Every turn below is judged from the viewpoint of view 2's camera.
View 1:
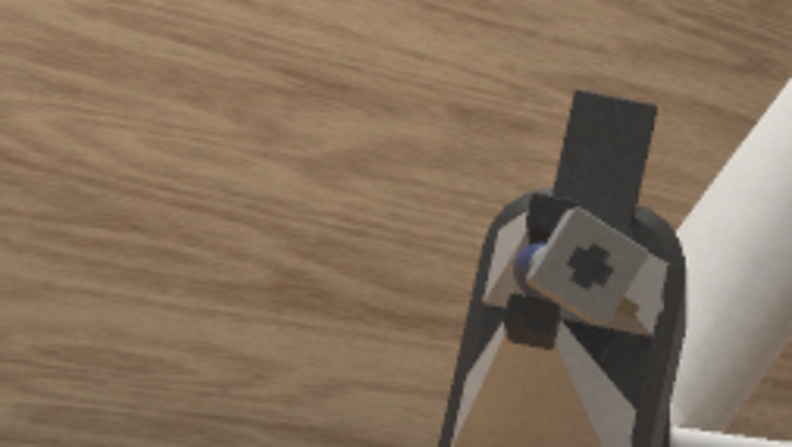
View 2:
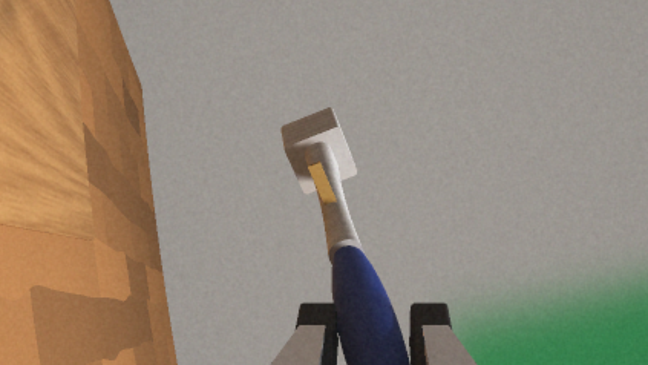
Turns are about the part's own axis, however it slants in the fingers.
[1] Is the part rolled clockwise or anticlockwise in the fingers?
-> Anticlockwise
